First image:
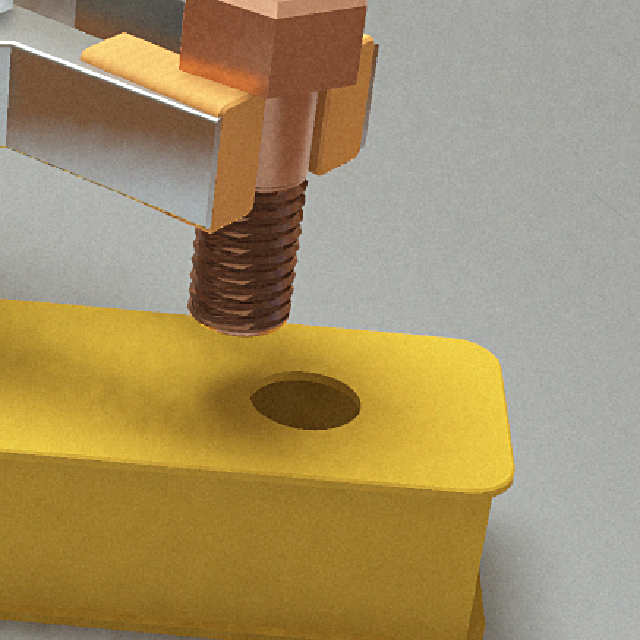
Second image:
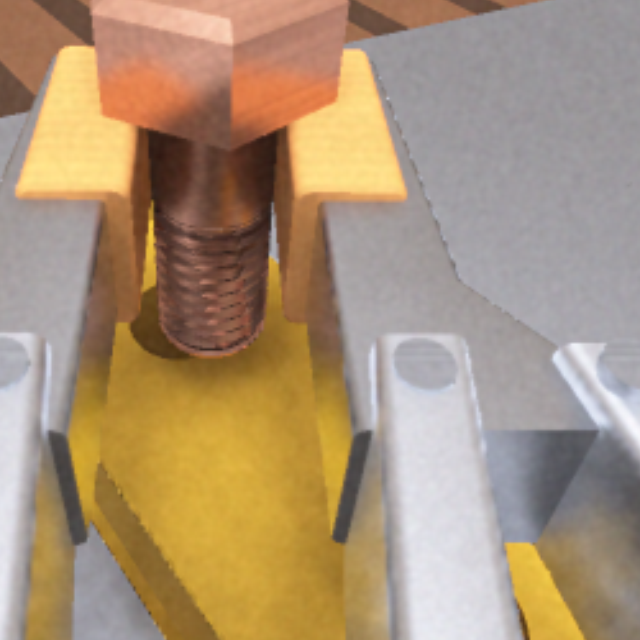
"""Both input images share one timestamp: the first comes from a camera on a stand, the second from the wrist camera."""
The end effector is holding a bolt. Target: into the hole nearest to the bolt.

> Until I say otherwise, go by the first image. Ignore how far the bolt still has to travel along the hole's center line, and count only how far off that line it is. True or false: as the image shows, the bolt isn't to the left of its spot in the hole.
False
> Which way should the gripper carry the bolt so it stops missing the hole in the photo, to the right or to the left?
It should carry it to the right.
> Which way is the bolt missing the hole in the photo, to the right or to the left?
It's missing it to the left.
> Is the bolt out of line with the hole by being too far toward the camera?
No
